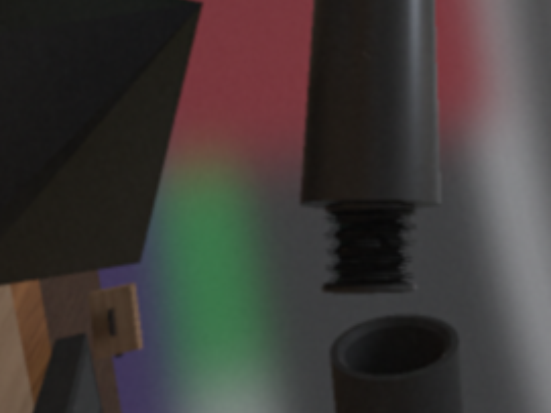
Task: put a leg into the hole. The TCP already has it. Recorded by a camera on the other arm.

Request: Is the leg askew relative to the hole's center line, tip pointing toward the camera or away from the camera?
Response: toward
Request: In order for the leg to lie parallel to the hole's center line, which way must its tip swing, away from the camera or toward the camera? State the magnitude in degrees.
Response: away, 21.9 degrees
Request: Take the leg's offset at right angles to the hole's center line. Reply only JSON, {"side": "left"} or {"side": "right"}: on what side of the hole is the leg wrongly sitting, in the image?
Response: {"side": "left"}
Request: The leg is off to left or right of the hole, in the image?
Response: Left
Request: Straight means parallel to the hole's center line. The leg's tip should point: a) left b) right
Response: b
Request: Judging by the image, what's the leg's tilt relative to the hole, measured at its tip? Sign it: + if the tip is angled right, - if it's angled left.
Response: -5.6°
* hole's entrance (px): [394, 344]
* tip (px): [369, 291]
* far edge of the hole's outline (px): [392, 320]
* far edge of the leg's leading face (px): [367, 290]
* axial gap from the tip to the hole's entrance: 0.98 cm
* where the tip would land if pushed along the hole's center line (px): [373, 349]
